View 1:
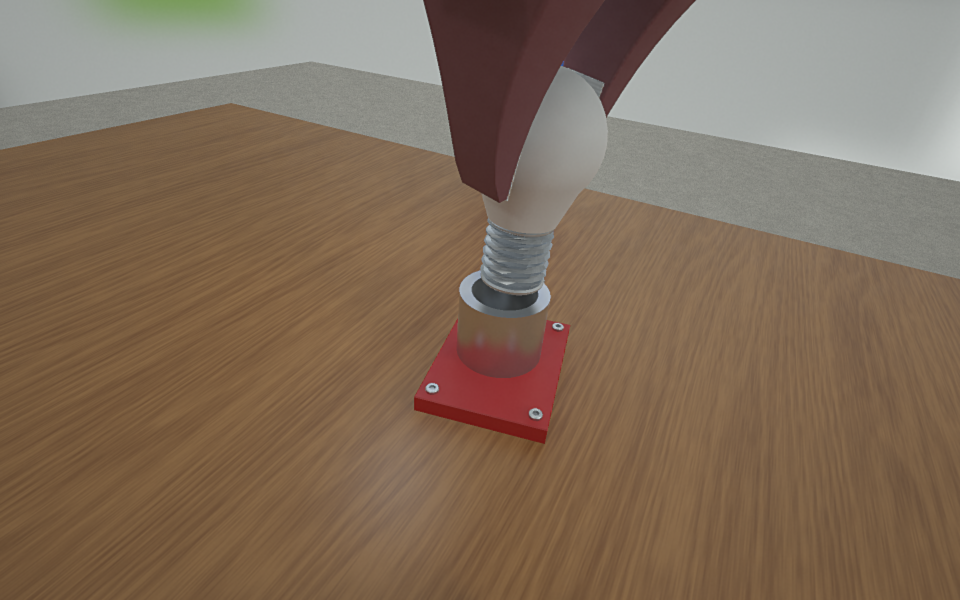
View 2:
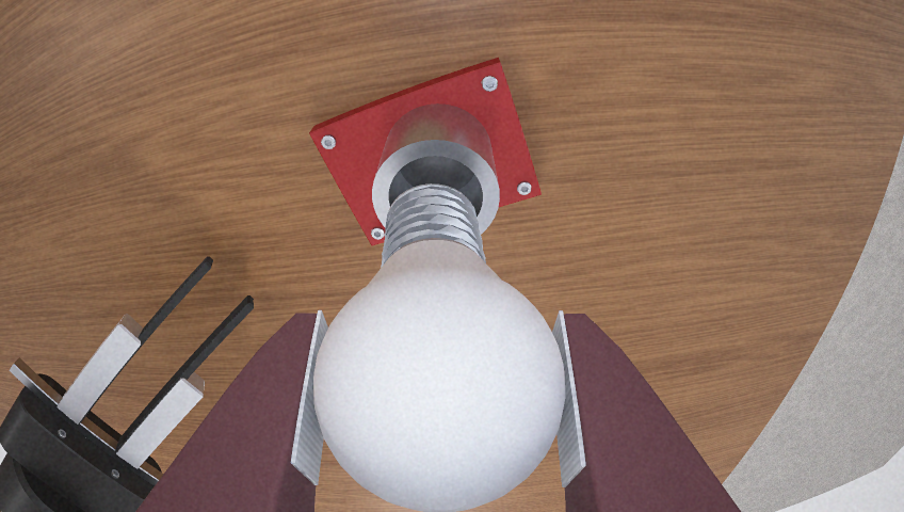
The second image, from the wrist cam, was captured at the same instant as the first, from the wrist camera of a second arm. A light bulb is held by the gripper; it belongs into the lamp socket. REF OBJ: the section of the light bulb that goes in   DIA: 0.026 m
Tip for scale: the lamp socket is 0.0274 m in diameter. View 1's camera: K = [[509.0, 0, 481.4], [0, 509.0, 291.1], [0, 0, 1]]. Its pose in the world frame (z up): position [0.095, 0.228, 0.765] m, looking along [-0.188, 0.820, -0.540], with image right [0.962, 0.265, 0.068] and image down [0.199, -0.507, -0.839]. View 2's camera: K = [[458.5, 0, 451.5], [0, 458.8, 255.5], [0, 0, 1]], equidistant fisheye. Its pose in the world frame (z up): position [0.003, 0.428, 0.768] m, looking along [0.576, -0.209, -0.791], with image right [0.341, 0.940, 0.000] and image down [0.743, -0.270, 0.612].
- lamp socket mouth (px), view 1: (505, 291)
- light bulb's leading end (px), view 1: (511, 279)
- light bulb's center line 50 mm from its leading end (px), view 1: (533, 154)
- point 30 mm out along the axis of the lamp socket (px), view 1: (512, 224)
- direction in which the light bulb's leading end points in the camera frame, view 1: [-0.12, 0.85, 0.51]
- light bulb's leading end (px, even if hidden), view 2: (431, 221)
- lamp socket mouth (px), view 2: (435, 198)
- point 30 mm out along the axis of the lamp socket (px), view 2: (431, 263)
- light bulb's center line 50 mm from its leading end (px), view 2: (438, 365)
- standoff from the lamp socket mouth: 7.2 mm
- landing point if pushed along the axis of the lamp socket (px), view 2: (432, 207)
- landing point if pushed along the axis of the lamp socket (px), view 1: (509, 294)
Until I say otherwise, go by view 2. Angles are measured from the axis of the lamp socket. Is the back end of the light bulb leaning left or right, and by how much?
Right, 3°
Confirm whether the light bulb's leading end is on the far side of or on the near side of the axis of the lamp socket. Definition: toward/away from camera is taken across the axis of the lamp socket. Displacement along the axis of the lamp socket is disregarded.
far side
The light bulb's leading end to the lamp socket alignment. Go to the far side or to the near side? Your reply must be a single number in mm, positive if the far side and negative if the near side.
-3.1
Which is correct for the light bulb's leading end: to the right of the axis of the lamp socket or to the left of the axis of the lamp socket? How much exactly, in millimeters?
left, 0.8 mm
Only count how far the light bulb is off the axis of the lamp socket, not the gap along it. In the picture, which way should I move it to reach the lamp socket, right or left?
right
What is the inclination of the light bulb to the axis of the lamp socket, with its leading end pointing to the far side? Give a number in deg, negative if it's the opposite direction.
-1
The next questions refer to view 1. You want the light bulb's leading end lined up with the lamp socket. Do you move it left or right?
left
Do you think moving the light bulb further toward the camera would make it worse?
Yes
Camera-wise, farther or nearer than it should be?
Nearer
